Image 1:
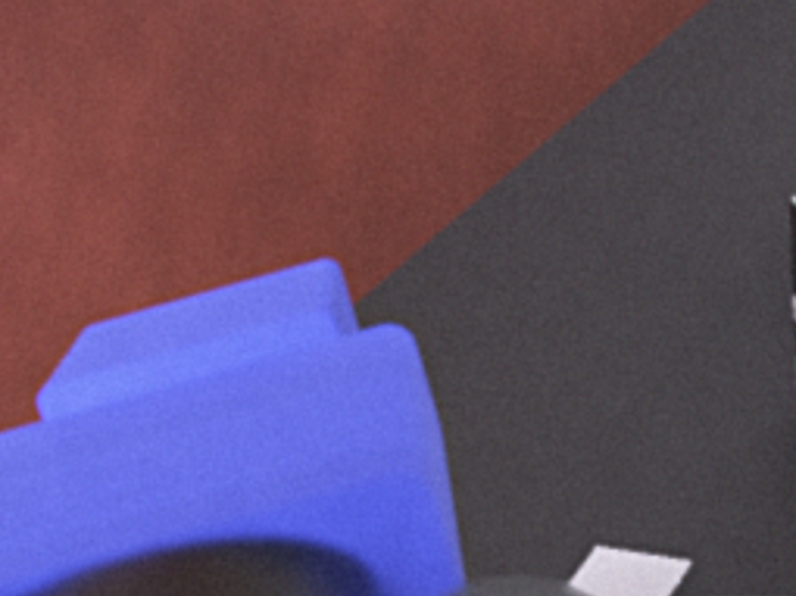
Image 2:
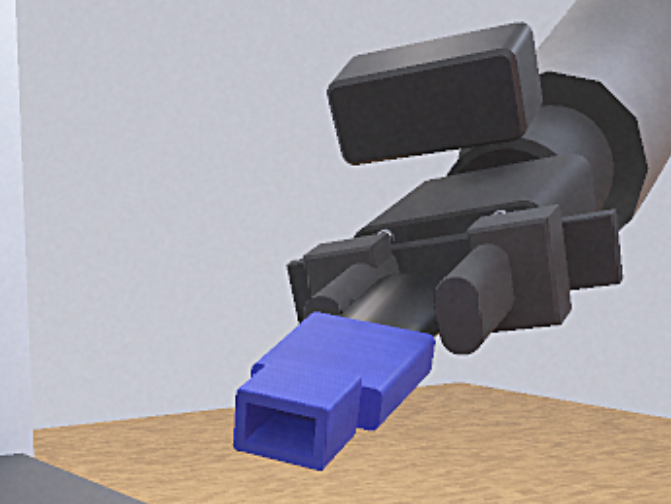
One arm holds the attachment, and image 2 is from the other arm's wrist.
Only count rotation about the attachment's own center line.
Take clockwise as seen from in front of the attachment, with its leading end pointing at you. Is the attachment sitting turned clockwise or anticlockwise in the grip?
clockwise
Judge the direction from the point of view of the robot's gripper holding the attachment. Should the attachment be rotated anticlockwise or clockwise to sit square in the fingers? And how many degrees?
clockwise, 17.9°
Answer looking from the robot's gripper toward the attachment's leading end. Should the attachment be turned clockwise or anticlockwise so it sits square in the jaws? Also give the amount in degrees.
clockwise, 17.9°
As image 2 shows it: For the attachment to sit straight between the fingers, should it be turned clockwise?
no
